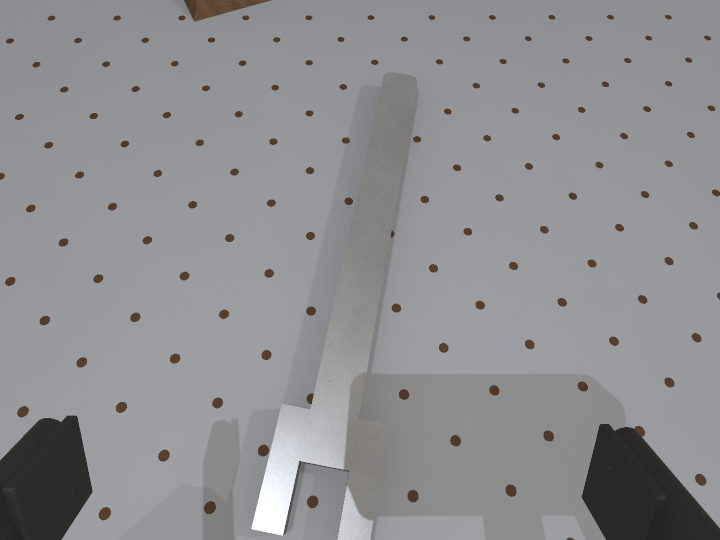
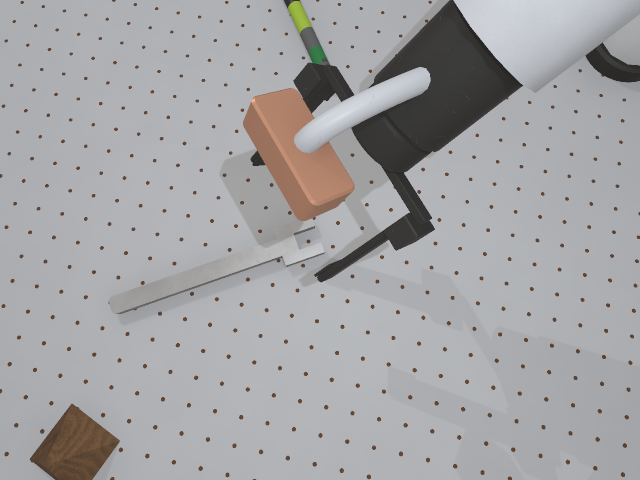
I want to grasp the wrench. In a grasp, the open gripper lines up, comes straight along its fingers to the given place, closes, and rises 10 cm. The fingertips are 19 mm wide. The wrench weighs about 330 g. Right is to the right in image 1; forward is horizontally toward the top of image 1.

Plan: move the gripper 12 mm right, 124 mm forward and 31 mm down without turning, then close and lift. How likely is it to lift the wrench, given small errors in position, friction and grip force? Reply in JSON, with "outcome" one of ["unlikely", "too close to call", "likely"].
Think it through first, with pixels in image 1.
Open fingertips: (240, 102) and (514, 112)
Their height above the table: 50 mm
Way in: clear.
Between the pads: nothing. They close 47 mm short of it.
Answer: {"outcome": "unlikely"}

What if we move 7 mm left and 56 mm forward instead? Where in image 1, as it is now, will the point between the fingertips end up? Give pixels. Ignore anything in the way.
(318, 219)

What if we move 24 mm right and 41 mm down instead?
(425, 466)

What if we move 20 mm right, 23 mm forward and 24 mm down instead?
(414, 370)

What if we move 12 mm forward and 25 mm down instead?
(342, 414)

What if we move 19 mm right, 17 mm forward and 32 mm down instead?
(411, 401)

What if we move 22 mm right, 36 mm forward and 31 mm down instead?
(416, 334)

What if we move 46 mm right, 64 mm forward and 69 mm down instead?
(461, 294)
